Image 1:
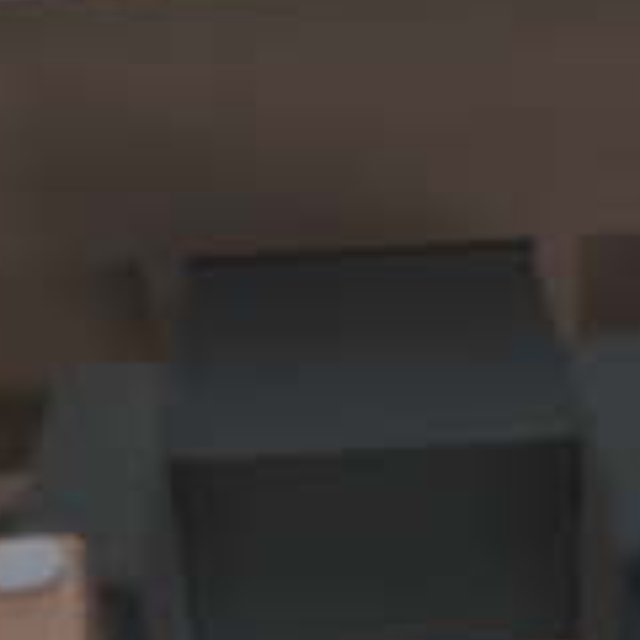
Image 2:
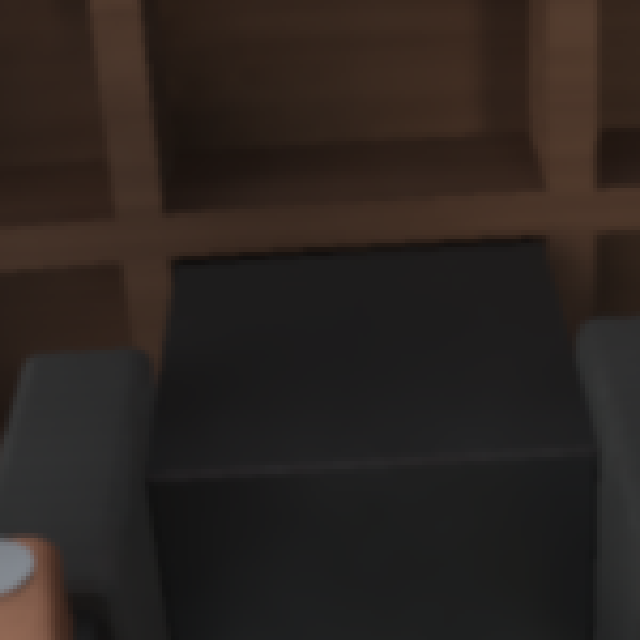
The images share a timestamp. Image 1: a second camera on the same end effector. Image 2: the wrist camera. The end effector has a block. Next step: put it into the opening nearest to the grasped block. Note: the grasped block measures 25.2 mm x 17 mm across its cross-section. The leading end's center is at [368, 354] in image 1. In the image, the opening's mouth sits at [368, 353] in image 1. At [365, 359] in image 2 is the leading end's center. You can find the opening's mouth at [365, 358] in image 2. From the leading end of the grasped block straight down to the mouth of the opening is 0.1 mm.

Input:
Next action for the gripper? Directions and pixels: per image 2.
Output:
It's lined up and straight, so guide it straight in.
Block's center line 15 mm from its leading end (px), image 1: [375, 458]
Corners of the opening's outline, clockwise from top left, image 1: [186, 258], [537, 237], [535, 441], [213, 461]
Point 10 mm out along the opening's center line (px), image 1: [373, 420]
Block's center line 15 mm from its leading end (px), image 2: [372, 476]
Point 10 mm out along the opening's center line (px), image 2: [370, 433]
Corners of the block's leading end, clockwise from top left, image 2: [175, 263], [543, 240], [543, 450], [200, 471]
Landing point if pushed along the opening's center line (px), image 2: [365, 358]
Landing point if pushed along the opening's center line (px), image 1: [368, 353]
